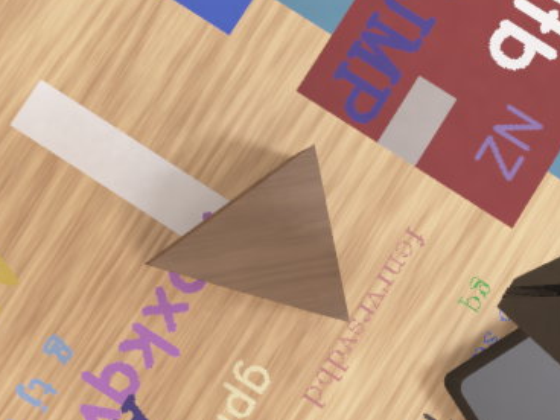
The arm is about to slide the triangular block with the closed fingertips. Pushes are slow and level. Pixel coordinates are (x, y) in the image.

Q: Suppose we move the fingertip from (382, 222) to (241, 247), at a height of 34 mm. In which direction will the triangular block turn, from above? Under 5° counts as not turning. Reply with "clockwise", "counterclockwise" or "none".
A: none
